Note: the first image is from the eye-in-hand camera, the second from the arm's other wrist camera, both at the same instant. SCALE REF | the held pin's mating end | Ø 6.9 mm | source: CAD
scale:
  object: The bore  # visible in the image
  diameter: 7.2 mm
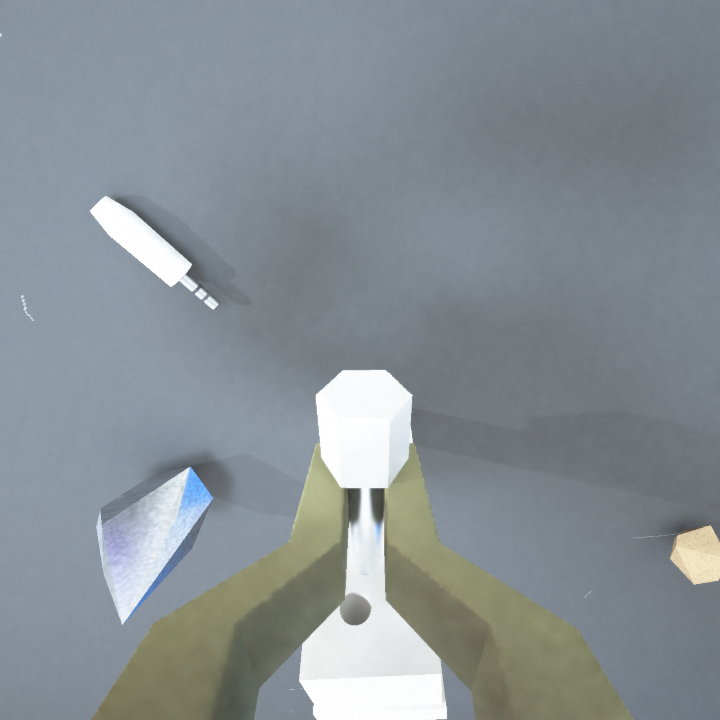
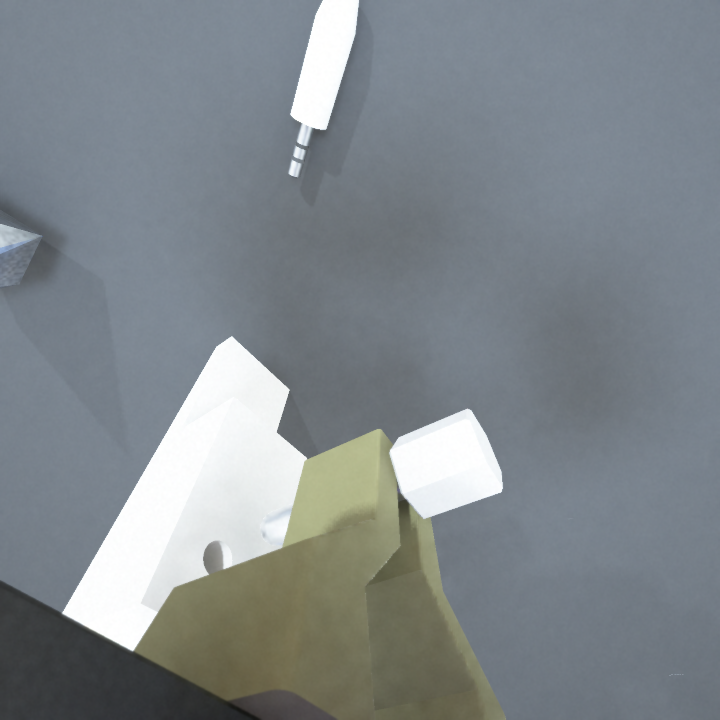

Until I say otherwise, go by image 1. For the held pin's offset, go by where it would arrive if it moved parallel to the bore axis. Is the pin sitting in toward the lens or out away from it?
out
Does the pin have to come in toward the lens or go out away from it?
in
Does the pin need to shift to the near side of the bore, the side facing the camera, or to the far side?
near
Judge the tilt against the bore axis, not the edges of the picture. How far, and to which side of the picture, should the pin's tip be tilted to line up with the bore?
7° to the right
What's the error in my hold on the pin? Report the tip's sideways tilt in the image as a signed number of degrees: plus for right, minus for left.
-7°
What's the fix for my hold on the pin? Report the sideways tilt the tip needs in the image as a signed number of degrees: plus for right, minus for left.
7°
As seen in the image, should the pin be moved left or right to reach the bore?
Left
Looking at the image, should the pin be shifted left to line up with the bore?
Yes
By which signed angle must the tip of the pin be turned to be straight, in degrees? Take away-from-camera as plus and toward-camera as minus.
+3°
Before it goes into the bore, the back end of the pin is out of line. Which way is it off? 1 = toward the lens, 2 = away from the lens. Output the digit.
2
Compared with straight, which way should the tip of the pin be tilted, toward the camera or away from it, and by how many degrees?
Away from the camera, 3°
